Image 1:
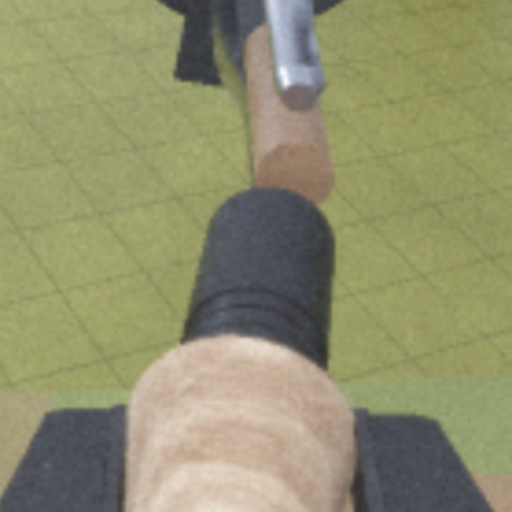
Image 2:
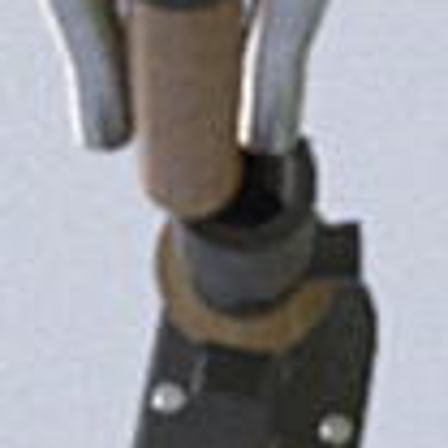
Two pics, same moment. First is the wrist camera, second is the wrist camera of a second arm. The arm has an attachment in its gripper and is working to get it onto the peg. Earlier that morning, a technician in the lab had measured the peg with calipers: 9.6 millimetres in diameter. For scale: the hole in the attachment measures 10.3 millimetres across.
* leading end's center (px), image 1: x=270, y=243
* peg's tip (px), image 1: x=295, y=178
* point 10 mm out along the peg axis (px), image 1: x=300, y=218
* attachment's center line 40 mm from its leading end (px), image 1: x=236, y=469
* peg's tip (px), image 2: x=188, y=170
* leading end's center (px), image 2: x=243, y=178
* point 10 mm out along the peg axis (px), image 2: x=189, y=211
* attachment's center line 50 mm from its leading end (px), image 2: x=246, y=291
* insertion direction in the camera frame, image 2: [0.00, -0.37, -0.93]
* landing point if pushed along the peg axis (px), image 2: x=244, y=148
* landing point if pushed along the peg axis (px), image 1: x=267, y=213

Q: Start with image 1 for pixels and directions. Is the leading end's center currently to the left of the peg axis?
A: yes

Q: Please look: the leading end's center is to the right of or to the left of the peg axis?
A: left

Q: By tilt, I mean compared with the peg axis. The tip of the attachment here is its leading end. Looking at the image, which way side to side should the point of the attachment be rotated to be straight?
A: Left

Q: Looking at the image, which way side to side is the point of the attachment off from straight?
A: Right

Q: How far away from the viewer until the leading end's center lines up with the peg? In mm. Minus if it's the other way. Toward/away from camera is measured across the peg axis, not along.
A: -4.4

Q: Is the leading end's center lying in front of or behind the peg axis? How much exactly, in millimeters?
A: behind, 4.4 mm
